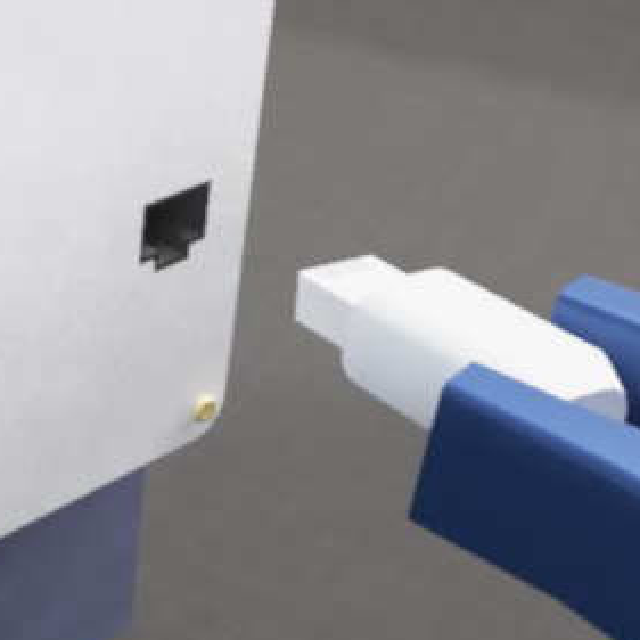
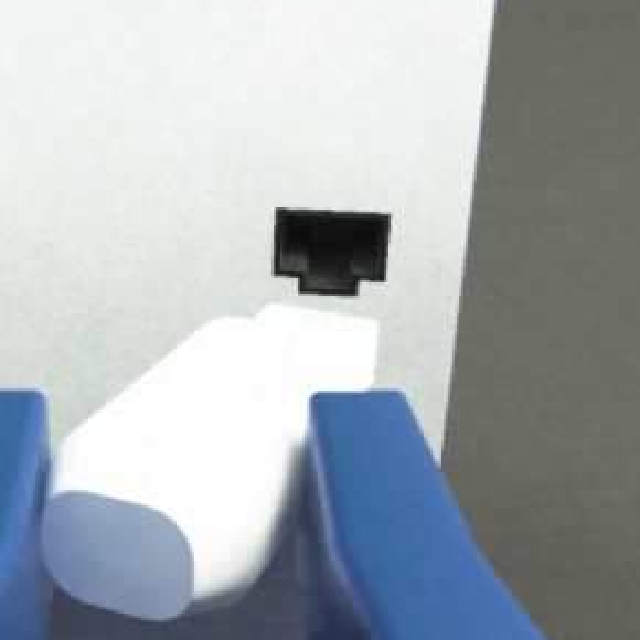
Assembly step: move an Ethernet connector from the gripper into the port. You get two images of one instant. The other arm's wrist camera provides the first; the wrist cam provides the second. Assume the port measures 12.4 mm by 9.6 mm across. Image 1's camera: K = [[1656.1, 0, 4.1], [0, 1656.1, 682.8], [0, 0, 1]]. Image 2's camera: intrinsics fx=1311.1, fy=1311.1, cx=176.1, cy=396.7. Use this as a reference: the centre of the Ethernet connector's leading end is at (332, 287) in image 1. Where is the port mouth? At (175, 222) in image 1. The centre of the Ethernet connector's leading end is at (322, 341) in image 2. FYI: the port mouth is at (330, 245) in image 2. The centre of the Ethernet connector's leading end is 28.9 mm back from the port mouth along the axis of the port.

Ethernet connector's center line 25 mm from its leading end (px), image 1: (449, 355)
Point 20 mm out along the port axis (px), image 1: (280, 270)
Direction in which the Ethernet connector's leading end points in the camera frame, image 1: [-0.44, -0.52, 0.74]
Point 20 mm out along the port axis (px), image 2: (325, 313)
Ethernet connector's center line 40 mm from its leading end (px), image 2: (164, 505)
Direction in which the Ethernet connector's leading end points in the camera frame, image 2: [0.41, -0.36, 0.84]
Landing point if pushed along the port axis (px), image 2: (331, 238)
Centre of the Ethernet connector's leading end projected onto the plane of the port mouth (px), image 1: (175, 216)
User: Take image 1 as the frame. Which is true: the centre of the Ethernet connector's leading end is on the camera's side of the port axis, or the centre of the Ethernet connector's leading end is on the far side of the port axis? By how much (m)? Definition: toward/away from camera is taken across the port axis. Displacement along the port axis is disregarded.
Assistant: Camera's side, 0.0004 m
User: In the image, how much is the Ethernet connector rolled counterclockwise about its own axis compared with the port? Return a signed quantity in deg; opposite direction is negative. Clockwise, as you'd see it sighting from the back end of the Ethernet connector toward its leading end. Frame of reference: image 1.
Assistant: -0.1
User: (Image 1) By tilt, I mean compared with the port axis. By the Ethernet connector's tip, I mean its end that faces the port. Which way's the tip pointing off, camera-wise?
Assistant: Away from the camera.
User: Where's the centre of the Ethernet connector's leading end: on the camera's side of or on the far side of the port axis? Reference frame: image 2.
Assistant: Camera's side
